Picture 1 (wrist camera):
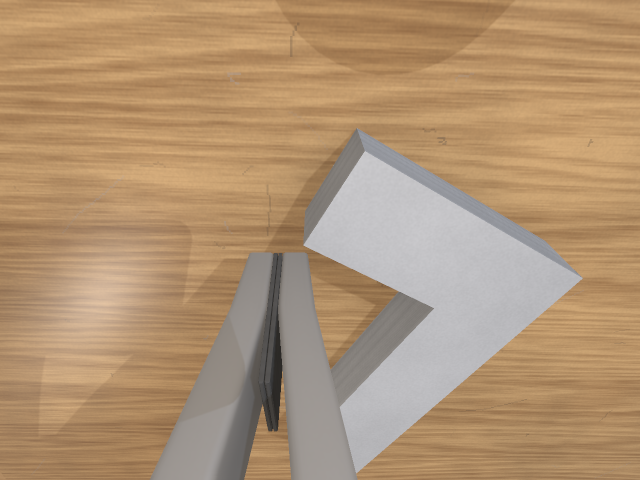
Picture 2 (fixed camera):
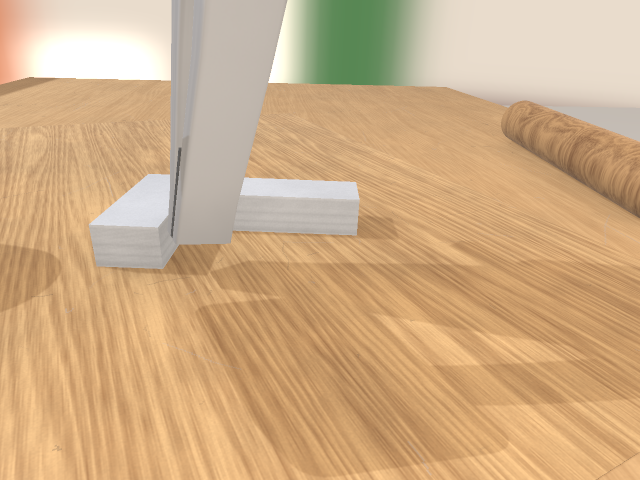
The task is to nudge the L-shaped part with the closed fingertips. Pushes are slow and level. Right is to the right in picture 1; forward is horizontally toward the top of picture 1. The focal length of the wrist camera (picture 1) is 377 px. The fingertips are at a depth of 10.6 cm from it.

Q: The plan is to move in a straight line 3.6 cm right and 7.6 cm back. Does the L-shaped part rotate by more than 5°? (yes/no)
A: yes
